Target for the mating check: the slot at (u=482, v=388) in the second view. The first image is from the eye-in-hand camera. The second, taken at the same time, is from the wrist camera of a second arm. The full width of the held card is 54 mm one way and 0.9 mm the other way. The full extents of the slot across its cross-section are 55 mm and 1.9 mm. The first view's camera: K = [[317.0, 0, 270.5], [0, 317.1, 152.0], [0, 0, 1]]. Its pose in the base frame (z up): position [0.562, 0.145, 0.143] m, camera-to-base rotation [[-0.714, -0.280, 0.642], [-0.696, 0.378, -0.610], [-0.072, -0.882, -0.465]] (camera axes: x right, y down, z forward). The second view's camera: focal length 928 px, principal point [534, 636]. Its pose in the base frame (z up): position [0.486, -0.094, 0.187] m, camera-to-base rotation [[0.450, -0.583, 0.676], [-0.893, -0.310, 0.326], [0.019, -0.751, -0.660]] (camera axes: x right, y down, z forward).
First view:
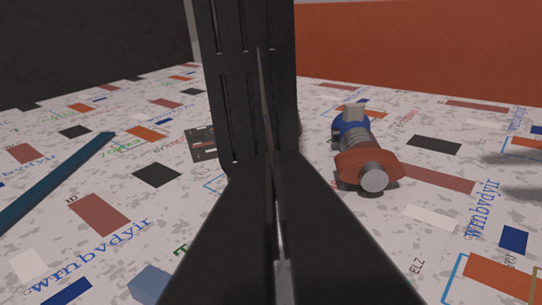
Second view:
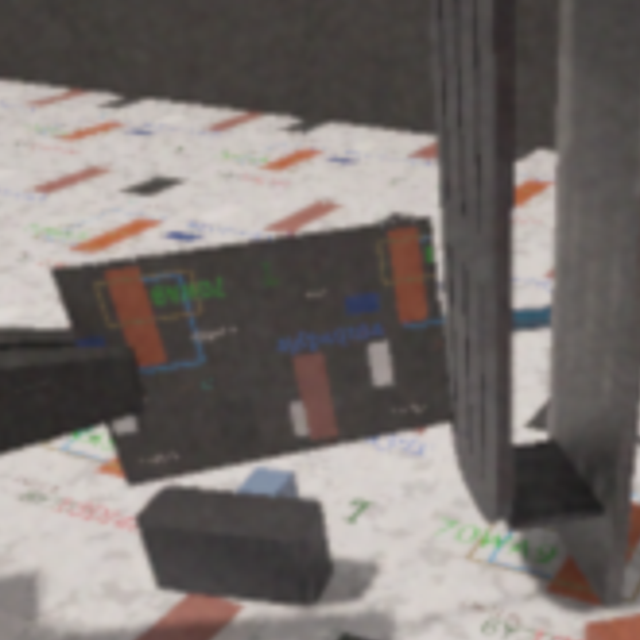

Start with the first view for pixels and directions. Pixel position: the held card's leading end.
[265, 97]
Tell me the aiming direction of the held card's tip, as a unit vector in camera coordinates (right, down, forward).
[-0.06, -0.50, 0.87]
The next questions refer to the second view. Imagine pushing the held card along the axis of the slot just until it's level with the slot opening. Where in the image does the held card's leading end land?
[475, 322]
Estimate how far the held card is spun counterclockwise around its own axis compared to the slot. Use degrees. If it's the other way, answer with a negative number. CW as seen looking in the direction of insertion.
3.8
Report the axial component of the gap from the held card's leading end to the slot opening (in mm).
8.4 mm
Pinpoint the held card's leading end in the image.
[443, 326]
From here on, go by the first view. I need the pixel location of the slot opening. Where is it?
[276, 118]
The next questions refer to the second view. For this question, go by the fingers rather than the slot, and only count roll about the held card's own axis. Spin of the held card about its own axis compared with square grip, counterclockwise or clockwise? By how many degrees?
0.0°
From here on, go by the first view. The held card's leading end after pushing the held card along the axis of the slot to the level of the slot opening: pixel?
[265, 92]
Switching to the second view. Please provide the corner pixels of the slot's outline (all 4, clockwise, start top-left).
[479, 286], [481, 288], [485, 477], [483, 473]
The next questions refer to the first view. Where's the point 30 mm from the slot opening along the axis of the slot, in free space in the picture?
[279, 139]
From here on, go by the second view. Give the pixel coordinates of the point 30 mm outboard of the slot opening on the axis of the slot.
[370, 403]
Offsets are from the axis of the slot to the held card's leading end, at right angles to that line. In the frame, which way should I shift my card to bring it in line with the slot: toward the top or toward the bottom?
bottom
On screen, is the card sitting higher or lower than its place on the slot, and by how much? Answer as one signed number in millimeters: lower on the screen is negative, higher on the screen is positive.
+16.8 mm
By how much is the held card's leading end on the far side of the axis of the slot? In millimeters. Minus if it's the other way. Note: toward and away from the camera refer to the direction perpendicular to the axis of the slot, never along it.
-1.7
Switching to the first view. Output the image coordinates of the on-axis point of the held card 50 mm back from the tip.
[270, 139]
